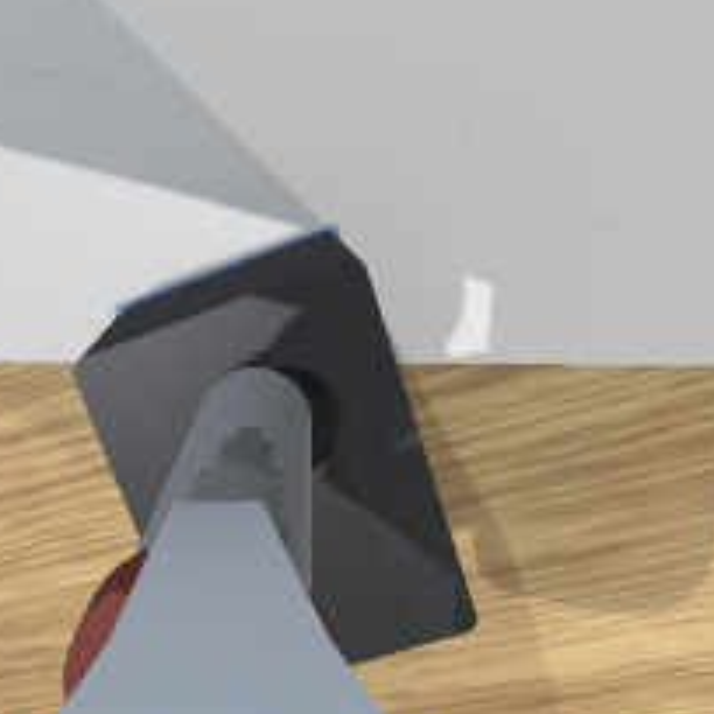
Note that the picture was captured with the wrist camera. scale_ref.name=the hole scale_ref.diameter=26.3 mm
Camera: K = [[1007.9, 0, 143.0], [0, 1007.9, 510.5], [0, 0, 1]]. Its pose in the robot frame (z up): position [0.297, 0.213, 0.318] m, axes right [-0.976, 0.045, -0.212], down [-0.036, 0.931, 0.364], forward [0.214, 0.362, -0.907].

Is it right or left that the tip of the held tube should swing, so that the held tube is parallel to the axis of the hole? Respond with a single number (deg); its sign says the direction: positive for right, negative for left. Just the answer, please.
-2.8

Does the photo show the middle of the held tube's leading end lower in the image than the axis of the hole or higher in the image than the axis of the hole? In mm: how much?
higher, 0.9 mm

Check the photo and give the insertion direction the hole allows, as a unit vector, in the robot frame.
[0.11, 0.04, -0.99]

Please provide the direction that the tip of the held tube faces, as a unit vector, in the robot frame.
[0.06, 0.04, -1.00]

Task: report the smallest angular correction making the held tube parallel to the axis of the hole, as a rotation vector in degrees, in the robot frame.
[0, -3, 0]

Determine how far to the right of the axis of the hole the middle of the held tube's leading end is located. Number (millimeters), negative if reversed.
-7.3

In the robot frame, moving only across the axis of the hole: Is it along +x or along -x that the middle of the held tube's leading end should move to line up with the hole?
-x

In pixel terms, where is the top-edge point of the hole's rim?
(288, 367)

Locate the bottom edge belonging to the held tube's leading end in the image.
(252, 469)

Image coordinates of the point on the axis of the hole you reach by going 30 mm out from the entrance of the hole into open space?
(289, 458)

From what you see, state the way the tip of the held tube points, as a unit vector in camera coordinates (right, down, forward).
[0.15, -0.32, 0.93]

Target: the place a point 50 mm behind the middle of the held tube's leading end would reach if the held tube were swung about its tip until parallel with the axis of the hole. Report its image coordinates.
(253, 488)

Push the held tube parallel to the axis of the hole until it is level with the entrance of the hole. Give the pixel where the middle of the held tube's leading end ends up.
(254, 417)
